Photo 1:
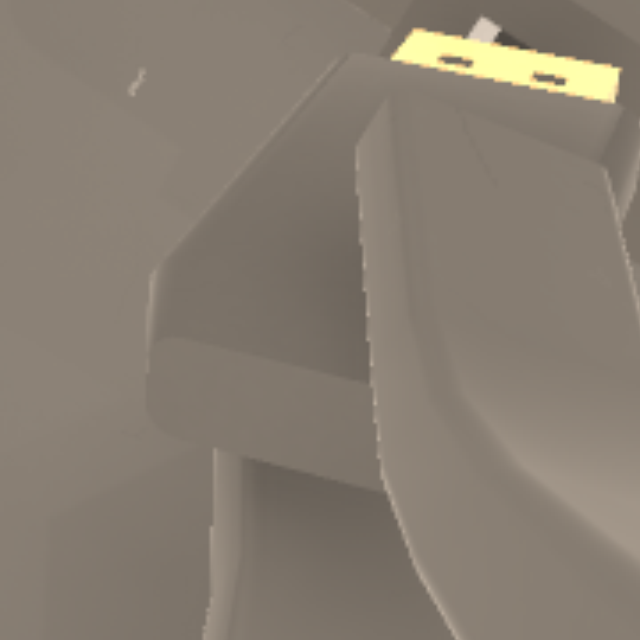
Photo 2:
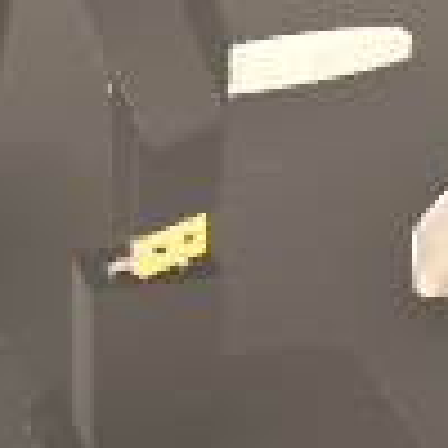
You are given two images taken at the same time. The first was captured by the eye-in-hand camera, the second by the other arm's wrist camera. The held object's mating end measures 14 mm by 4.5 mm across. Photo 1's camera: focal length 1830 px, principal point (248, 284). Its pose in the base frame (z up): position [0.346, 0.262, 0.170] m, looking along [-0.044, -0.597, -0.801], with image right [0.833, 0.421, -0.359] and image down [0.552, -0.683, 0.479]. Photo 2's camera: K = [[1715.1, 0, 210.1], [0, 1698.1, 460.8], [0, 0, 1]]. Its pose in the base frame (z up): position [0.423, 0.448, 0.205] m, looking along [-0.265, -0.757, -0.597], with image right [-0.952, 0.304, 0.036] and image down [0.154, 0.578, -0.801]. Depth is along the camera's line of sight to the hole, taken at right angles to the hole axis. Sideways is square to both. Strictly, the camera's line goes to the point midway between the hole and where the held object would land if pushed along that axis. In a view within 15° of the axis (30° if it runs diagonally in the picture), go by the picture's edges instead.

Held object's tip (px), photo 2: (165, 260)
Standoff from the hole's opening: 0 mm
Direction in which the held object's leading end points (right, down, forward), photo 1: [0.34, -0.45, 0.82]
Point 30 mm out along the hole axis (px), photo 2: (150, 100)
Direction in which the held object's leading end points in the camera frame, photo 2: [-0.05, 0.78, 0.63]
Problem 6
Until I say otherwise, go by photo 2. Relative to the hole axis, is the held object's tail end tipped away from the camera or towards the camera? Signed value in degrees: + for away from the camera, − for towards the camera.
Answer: -2
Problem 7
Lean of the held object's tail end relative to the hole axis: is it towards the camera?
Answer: Yes
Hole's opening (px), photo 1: (552, 101)
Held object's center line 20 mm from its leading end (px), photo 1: (435, 201)
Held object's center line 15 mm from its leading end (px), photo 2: (167, 182)
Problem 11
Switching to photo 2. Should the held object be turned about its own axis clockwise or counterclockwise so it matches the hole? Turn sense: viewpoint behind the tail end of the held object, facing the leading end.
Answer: Clockwise
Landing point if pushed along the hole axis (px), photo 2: (164, 261)
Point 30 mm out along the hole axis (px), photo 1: (427, 322)
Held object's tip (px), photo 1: (512, 78)
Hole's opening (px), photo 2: (147, 264)
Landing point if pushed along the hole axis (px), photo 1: (513, 76)
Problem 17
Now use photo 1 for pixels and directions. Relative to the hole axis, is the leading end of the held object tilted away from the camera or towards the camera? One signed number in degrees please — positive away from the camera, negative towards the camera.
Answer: +2
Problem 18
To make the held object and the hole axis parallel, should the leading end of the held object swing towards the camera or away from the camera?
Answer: Towards
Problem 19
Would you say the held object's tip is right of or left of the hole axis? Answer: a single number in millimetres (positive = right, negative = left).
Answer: -3
